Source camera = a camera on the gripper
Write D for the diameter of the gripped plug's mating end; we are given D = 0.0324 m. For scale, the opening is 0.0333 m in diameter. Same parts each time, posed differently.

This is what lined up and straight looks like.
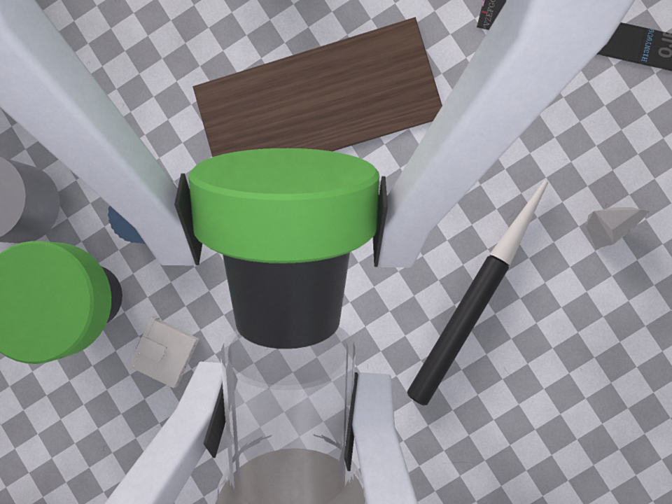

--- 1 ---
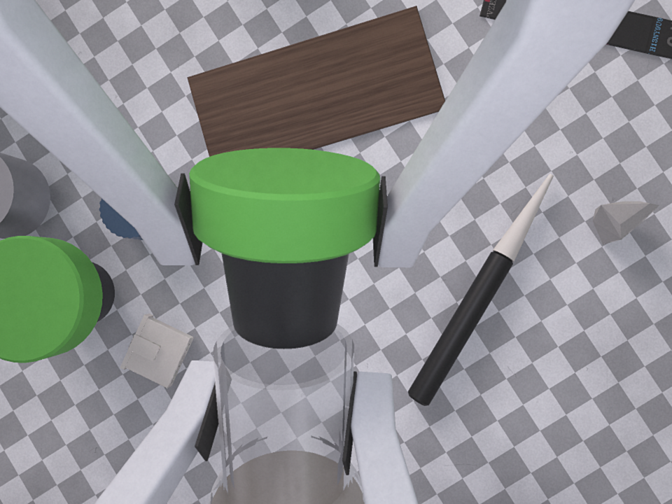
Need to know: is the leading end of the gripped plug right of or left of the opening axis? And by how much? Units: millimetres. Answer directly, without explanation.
right, 0.5 mm
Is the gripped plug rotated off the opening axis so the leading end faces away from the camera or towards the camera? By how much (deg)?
0 deg
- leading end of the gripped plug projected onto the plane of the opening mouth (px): (285, 335)
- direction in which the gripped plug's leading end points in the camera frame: [-0.04, 0.92, 0.39]
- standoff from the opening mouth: 4.7 mm

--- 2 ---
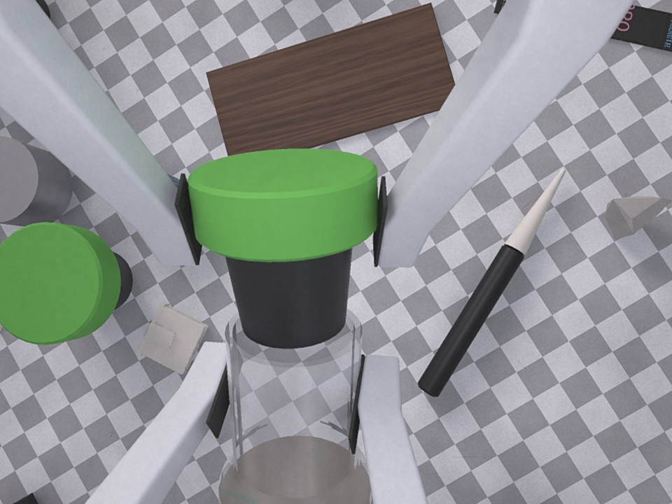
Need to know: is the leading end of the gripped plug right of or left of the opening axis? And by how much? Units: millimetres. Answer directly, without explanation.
0.0 mm
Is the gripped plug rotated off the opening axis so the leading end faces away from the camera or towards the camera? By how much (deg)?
0 deg
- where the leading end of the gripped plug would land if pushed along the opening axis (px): (294, 327)
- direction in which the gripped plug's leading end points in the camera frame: [0.03, 0.92, 0.38]
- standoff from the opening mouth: 2.2 mm

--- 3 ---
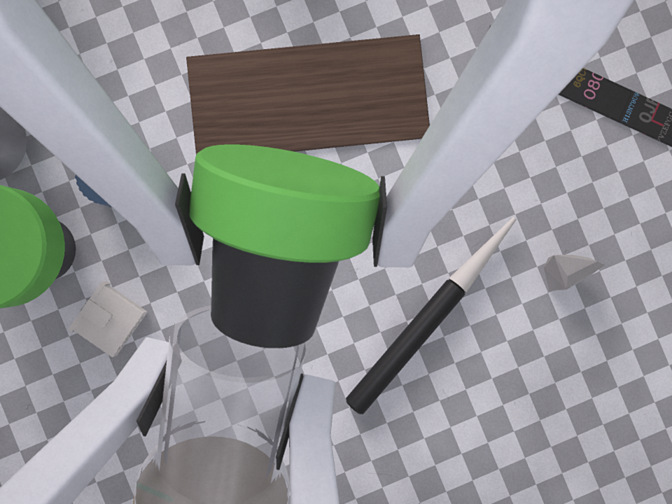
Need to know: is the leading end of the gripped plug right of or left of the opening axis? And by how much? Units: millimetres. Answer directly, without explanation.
right, 5.5 mm
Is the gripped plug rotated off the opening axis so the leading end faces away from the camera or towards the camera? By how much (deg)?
towards, 3 deg
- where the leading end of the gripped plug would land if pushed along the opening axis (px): (259, 345)
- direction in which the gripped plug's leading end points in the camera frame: [-0.21, 0.92, 0.34]
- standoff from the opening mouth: 8.2 mm

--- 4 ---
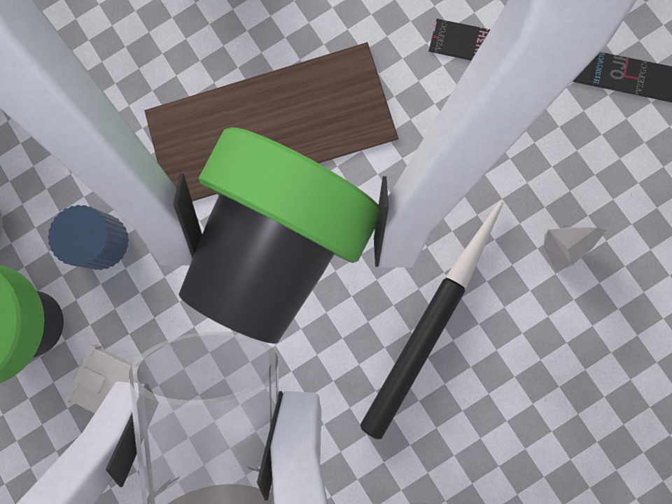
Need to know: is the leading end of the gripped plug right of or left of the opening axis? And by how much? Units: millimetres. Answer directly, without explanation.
right, 6.6 mm
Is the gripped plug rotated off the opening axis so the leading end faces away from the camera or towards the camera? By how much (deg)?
towards, 12 deg
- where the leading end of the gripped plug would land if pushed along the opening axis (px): (231, 358)
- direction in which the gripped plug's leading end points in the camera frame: [-0.46, 0.89, -0.03]
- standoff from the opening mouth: 11.7 mm

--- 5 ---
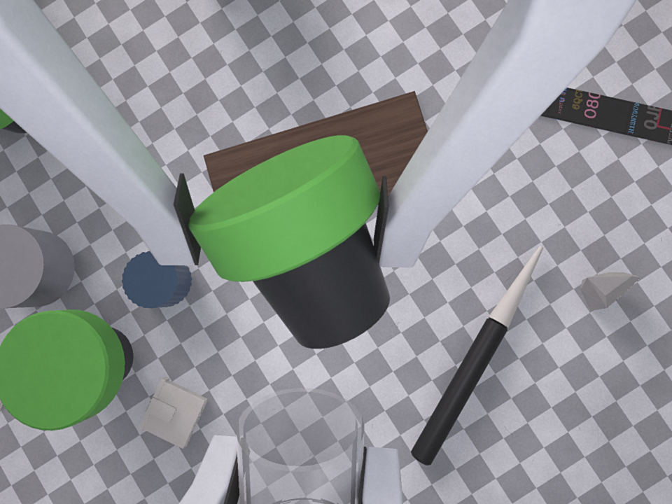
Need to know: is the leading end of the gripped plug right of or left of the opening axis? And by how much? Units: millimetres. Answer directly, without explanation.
right, 11.3 mm
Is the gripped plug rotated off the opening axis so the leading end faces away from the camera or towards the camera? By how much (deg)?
away, 4 deg
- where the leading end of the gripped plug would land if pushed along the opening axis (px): (339, 422)
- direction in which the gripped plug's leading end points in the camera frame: [0.41, 0.83, 0.38]
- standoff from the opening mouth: 35.5 mm
